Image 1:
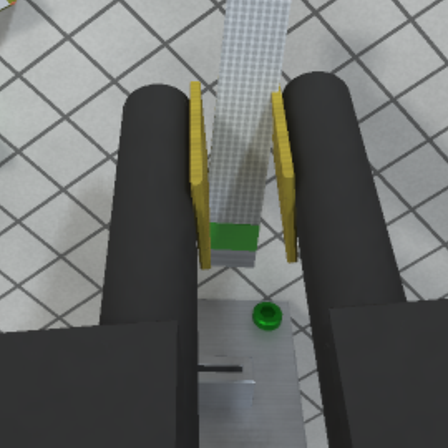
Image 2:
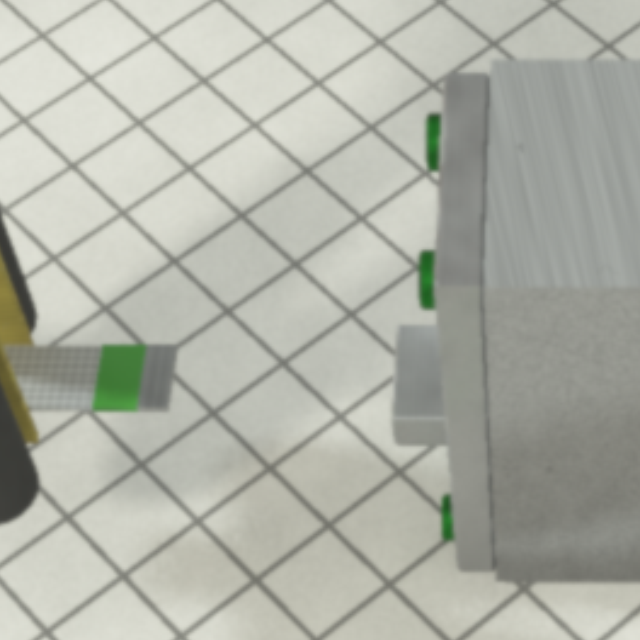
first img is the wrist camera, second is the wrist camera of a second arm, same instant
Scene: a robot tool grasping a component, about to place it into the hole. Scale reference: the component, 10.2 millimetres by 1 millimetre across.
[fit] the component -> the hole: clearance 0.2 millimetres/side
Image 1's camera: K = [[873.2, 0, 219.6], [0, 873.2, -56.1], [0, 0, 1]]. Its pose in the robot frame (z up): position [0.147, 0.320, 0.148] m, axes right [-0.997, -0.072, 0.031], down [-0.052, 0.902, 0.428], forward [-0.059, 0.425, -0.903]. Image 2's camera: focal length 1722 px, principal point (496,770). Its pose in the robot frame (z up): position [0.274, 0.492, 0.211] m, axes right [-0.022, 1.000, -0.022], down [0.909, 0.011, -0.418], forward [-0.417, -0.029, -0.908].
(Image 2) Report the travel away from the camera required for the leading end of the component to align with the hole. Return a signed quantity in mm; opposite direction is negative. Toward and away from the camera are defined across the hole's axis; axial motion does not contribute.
1.3
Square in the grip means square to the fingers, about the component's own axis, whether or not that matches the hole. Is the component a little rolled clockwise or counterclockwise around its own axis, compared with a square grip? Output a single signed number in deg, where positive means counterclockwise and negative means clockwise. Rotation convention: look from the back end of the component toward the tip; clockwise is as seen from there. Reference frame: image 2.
0
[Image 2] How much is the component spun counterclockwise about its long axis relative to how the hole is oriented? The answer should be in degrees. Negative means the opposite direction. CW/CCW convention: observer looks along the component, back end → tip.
0
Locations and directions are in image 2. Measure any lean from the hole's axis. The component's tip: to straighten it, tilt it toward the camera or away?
Away, by 2°.
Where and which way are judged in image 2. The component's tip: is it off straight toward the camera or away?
Toward, by 2°.
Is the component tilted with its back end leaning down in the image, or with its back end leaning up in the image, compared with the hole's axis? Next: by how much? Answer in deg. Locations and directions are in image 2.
0°
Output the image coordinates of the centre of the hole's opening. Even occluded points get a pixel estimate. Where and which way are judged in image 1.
(216,367)
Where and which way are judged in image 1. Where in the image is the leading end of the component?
(226,264)
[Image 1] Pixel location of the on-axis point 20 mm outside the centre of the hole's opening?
(223,294)
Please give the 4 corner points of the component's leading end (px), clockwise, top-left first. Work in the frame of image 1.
(198,261), (253,263), (254,267), (198,265)
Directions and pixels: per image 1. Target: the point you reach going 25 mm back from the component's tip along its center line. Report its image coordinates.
(239,154)
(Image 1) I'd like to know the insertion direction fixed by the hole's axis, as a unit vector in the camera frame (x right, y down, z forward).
[-0.07, 0.90, 0.42]
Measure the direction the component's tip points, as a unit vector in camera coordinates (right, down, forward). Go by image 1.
[-0.09, 0.91, 0.40]
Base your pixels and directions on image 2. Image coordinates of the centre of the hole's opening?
(395,384)
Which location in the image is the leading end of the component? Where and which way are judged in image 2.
(172,378)
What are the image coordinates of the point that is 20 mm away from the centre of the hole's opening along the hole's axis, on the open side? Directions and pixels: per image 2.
(244,384)
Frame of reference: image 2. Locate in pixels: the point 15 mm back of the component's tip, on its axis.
(60,377)
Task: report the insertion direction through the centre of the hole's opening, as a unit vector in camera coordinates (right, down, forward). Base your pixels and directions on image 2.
[1.00, 0.01, -0.03]
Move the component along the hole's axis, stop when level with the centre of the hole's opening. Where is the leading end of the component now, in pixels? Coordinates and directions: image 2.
(394,378)
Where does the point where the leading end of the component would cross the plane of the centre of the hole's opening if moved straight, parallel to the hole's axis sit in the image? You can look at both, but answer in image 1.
(215,374)
